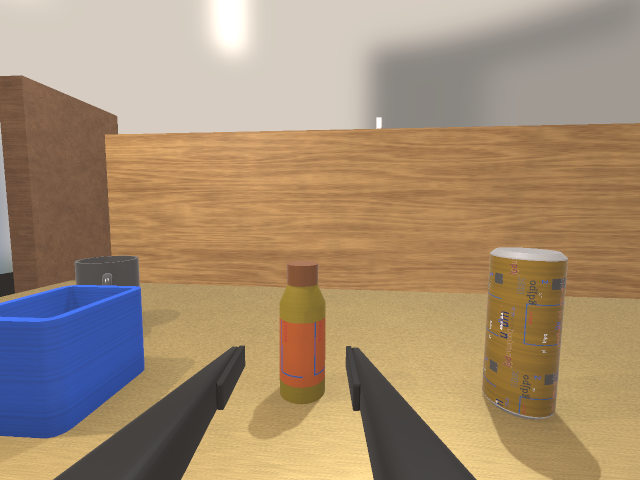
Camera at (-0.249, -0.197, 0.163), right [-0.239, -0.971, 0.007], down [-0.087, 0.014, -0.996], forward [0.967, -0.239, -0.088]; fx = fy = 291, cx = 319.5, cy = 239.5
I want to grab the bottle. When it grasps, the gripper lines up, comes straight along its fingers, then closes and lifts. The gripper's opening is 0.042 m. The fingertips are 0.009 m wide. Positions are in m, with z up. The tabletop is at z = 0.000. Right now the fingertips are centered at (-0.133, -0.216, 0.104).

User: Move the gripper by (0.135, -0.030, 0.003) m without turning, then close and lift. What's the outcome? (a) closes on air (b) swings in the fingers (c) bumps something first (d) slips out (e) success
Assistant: e

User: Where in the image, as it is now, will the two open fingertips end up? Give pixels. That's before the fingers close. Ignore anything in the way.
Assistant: (280, 277) and (328, 278)

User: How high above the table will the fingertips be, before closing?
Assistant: 0.106 m

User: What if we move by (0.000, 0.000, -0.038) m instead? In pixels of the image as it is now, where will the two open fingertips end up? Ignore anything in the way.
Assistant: (246, 439) and (344, 440)

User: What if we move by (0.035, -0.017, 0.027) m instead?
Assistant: (276, 274) and (354, 274)

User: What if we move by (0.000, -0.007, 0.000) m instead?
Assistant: (263, 353) and (362, 354)

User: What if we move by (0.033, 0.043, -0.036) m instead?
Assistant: (159, 403) and (242, 404)

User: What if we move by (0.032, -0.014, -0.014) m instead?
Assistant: (272, 349) and (349, 350)

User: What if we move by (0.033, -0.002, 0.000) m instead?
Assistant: (250, 325) and (329, 326)

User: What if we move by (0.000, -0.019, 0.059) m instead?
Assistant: (290, 214) and (391, 215)

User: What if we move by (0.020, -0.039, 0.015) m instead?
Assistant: (323, 301) and (405, 302)
